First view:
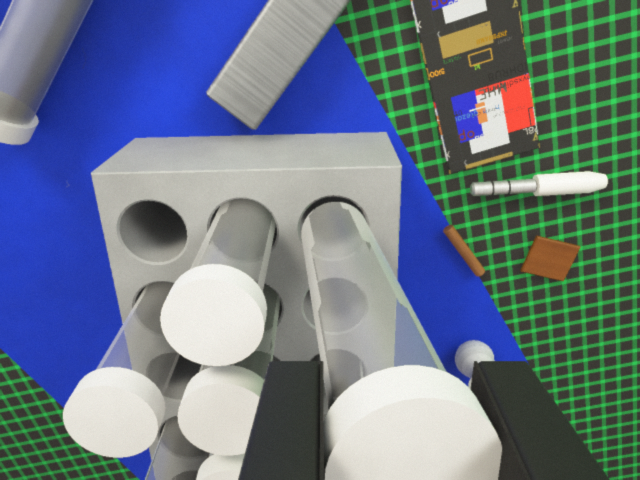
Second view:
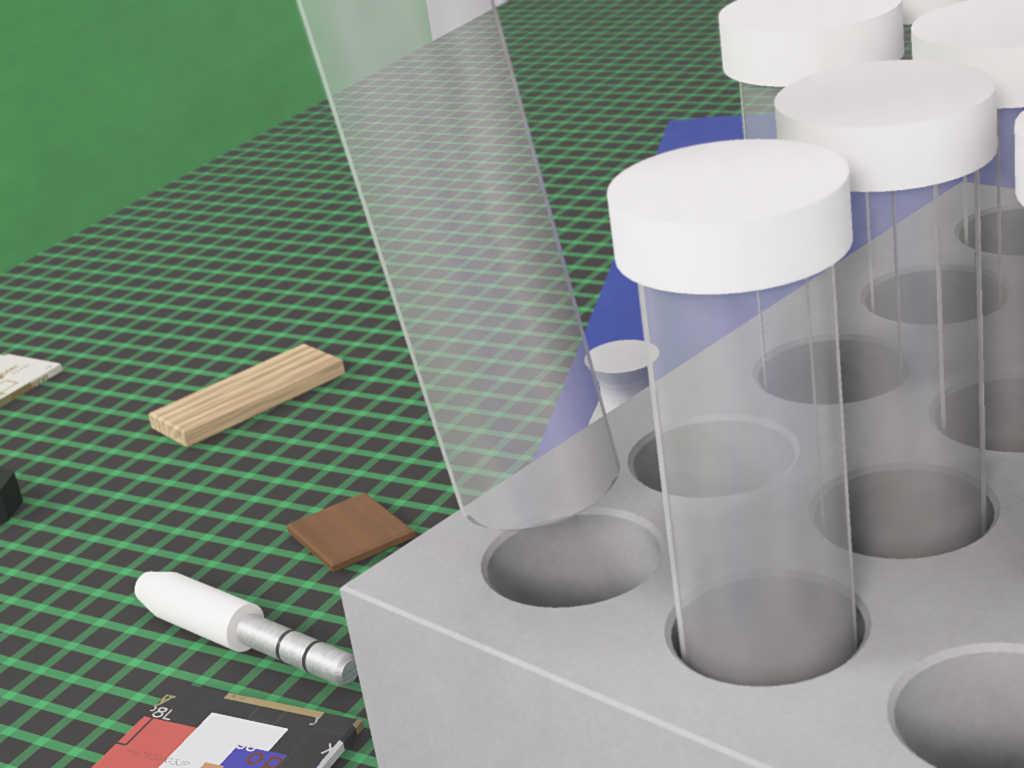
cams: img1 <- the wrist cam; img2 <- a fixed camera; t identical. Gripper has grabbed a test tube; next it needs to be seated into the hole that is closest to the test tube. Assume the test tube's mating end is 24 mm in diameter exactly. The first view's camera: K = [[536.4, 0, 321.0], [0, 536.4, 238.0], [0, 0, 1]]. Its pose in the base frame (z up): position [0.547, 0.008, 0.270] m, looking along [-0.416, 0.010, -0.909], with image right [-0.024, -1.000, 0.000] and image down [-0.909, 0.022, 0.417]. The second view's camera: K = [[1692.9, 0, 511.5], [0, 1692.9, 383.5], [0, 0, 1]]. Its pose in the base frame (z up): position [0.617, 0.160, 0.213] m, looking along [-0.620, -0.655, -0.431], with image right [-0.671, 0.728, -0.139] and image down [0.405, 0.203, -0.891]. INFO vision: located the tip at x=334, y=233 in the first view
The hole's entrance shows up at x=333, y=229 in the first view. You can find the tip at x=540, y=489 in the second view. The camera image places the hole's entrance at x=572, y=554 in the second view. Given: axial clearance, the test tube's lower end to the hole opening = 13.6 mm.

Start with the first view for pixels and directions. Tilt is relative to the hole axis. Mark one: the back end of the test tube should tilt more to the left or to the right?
left
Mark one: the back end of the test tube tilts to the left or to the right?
right
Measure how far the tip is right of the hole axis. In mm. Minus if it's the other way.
0.2
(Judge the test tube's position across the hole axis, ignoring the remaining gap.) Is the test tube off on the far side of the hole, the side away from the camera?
No
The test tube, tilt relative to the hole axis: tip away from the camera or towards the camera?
Away
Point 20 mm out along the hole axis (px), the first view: x=334, y=251
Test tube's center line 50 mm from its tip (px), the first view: x=354, y=293
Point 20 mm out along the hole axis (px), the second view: x=555, y=437
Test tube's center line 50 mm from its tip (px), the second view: x=446, y=169
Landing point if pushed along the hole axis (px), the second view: x=553, y=568
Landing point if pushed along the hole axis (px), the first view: x=333, y=218
